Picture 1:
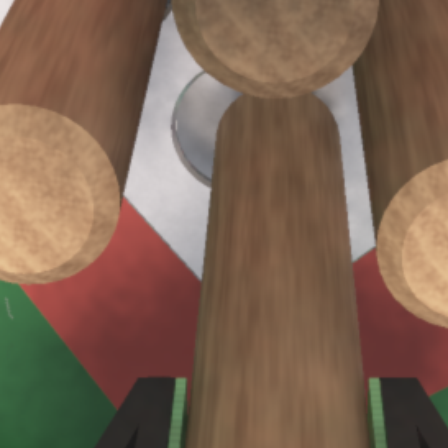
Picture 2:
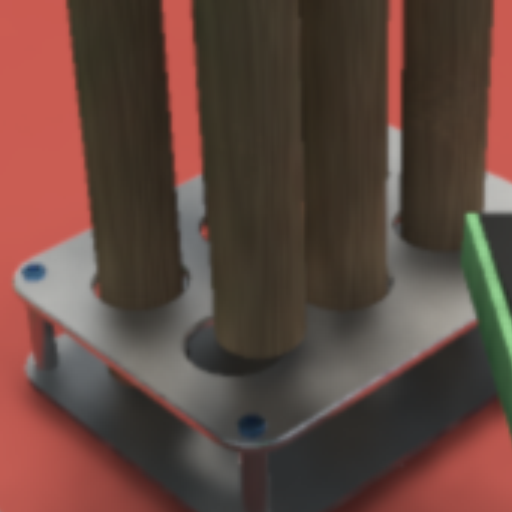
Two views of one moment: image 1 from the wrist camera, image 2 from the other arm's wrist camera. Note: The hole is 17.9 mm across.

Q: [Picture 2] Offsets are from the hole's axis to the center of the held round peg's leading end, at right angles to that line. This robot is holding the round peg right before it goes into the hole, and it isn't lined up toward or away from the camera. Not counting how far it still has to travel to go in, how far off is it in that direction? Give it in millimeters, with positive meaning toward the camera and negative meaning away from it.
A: +1 mm
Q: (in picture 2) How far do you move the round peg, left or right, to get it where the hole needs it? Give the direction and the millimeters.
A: 5 mm left
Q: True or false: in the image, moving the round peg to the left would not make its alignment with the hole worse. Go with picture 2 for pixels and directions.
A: True
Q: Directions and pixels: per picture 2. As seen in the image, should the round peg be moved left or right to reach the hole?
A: Left
